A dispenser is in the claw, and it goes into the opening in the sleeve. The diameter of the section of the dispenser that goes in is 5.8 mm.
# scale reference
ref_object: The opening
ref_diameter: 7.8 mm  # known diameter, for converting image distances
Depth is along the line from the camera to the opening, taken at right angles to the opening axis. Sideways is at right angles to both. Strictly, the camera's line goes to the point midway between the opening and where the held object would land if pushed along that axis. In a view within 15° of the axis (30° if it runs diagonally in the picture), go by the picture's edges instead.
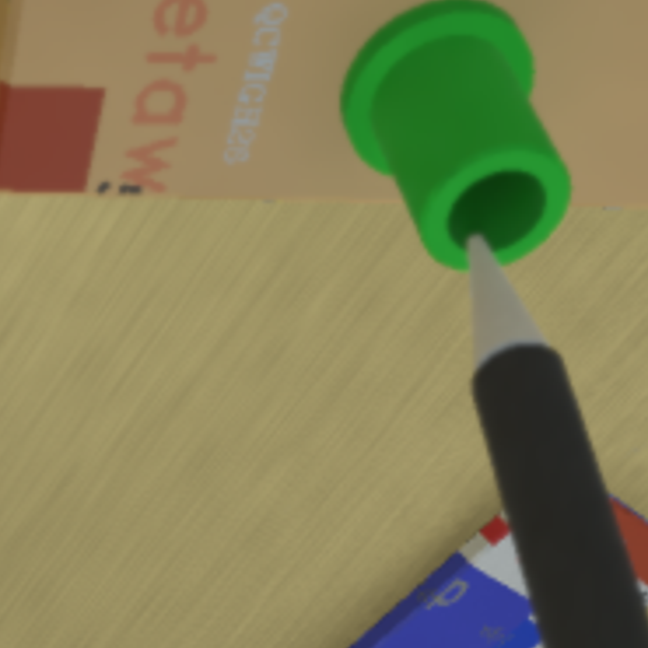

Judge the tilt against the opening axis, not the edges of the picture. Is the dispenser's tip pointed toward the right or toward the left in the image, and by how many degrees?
Toward the right, 4°
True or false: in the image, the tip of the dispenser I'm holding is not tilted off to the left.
True
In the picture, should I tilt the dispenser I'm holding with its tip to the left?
Yes
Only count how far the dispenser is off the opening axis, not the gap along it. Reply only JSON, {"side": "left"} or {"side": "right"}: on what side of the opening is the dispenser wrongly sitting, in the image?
{"side": "left"}
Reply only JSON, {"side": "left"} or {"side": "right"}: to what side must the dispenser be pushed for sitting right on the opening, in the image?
{"side": "right"}
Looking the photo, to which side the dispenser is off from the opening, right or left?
Left
